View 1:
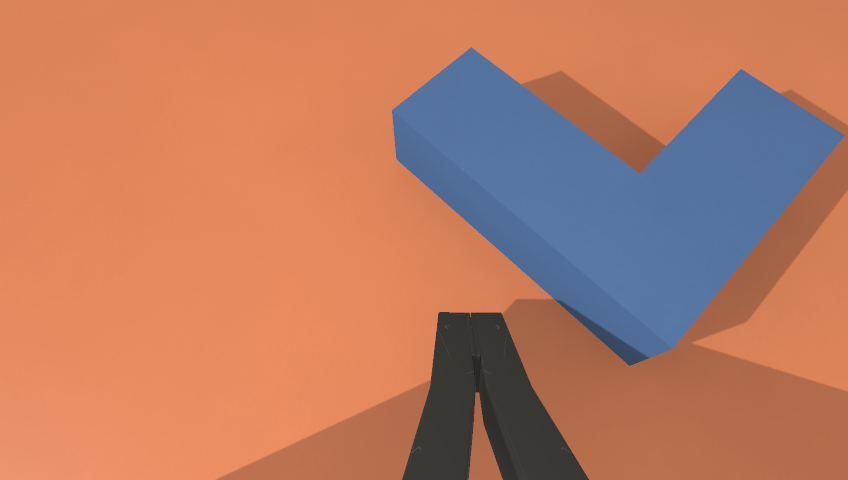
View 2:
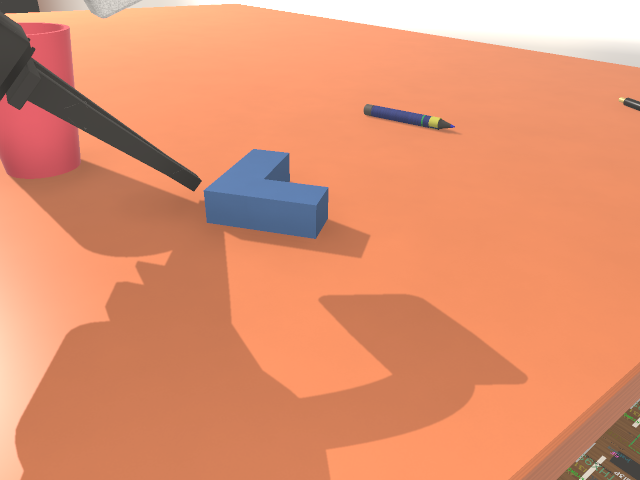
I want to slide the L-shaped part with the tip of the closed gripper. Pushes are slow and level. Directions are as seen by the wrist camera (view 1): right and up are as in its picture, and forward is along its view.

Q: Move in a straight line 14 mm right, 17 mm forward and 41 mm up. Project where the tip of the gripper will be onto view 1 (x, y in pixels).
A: (519, 153)

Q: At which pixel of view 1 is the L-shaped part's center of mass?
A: (607, 192)

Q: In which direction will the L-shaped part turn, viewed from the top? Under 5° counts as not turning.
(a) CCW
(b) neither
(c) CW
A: c

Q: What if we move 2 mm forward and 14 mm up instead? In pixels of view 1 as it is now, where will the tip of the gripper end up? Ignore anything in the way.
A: (468, 267)

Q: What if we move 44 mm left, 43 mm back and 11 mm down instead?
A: (162, 473)
